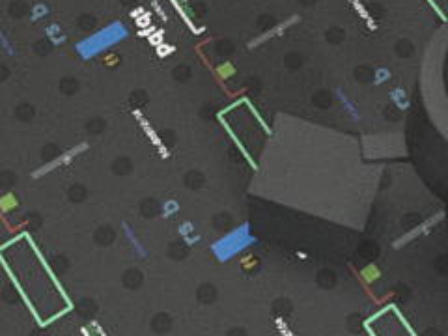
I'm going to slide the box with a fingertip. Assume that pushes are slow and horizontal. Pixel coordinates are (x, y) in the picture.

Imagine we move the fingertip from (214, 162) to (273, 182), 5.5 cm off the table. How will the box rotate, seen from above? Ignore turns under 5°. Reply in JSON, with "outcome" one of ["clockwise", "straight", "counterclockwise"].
{"outcome": "straight"}
